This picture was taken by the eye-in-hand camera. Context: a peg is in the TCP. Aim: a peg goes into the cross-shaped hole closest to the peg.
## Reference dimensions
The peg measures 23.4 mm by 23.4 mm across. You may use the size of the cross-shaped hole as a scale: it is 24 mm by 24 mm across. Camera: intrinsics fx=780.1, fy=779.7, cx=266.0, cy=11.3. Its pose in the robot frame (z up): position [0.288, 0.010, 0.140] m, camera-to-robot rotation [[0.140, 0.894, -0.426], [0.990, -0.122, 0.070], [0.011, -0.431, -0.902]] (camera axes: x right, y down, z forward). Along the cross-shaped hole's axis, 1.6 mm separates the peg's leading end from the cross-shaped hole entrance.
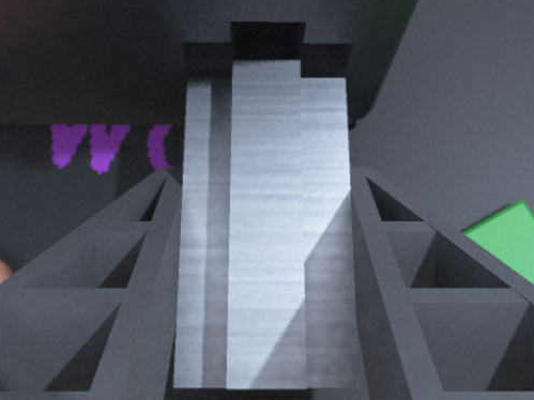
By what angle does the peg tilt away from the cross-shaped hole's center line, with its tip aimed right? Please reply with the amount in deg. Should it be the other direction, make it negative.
0
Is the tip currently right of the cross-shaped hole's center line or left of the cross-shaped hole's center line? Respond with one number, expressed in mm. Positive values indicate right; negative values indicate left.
0.0
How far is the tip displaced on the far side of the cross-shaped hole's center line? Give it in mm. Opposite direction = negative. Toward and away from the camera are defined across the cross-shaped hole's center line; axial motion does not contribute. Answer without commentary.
9.0
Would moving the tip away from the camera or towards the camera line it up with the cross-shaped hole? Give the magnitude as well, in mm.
9.0 mm towards
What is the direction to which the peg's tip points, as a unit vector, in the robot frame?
[-0.99, 0.14, 0.01]
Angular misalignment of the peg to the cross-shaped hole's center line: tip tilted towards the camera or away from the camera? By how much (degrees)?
0°
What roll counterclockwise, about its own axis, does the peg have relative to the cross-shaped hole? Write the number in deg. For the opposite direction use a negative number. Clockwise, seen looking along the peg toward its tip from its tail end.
1
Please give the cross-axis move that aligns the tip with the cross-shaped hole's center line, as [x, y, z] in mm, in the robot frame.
[0.0, 0.0, 9.0]
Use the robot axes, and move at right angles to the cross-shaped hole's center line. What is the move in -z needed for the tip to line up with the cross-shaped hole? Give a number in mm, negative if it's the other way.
-9.0
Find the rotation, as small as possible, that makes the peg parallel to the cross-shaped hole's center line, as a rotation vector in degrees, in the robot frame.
[0, 0, 0]
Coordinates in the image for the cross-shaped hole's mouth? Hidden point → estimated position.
[266, 56]
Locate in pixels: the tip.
[266, 88]
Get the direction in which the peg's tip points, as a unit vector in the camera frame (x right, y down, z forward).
[0.00, -0.91, 0.42]
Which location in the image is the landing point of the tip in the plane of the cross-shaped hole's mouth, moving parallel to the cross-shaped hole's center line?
[266, 78]
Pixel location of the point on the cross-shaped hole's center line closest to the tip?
[266, 66]
